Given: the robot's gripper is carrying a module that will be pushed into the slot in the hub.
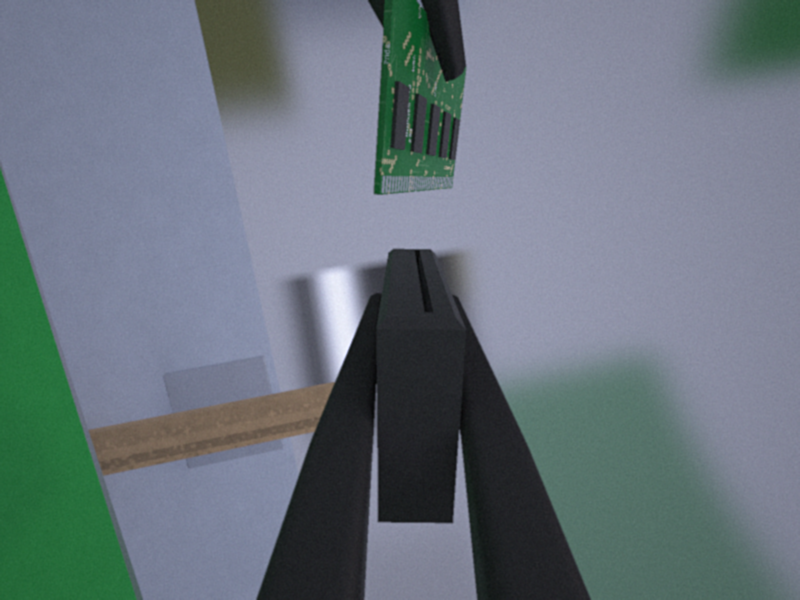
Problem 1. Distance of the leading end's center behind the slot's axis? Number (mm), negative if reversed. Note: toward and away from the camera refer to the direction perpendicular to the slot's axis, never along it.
5.9
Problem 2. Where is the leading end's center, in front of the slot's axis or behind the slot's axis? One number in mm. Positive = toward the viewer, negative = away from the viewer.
-5.9
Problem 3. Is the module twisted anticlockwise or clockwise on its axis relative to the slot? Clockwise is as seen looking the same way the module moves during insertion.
clockwise
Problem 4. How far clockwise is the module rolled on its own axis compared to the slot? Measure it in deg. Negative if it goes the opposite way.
19.5
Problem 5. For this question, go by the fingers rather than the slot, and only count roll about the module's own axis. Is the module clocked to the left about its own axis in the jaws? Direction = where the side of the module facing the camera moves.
no
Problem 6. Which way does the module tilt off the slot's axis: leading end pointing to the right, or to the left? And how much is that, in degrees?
left, 4.1°
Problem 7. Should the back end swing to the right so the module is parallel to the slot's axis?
no
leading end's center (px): (423, 190)
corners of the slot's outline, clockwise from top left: (414, 250), (419, 250), (433, 310), (424, 310)
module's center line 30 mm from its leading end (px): (434, 78)
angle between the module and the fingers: 34.5°
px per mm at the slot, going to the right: 3.3
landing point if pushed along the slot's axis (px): (420, 267)
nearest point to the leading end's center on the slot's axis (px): (423, 191)
